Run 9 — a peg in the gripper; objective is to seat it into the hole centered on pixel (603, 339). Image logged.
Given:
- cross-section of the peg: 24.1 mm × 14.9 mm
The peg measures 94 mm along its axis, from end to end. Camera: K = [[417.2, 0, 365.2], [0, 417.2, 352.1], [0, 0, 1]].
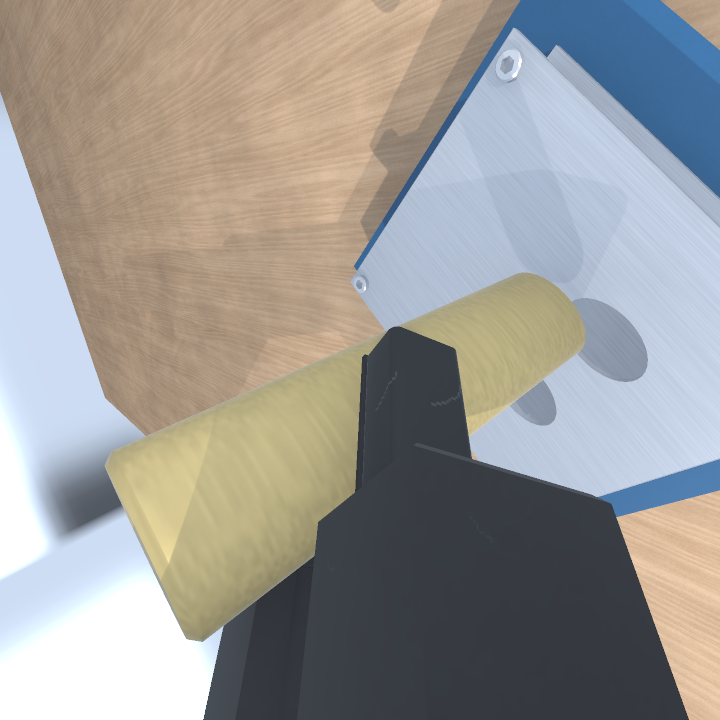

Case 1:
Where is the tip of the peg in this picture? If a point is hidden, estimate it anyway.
[545, 312]

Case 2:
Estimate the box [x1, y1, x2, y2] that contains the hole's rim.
[563, 298, 647, 381]

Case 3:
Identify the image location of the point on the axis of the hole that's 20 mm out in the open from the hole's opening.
[572, 365]

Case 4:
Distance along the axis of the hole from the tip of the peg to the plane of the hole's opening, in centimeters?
1.11 cm

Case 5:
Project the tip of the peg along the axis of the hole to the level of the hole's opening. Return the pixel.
[563, 302]

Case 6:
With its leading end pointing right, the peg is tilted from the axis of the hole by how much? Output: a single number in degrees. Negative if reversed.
3.0

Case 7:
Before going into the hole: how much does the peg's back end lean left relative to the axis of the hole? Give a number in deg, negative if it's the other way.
3.0

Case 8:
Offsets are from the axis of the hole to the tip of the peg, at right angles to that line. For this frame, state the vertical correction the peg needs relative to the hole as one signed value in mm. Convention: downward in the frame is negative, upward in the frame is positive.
-7.3 mm

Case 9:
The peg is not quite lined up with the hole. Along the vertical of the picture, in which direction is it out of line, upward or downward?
Upward

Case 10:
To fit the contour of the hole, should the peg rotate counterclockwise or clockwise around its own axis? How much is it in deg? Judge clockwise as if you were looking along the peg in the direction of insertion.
clockwise, 3.0 degrees

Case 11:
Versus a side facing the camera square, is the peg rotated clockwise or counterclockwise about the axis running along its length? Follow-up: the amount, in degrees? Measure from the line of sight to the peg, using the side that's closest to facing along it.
counterclockwise, 10.2 degrees

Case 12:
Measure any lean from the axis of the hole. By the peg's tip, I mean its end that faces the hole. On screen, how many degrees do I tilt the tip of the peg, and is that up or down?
3.4°, down

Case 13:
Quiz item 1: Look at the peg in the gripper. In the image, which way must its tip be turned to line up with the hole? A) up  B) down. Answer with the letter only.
B
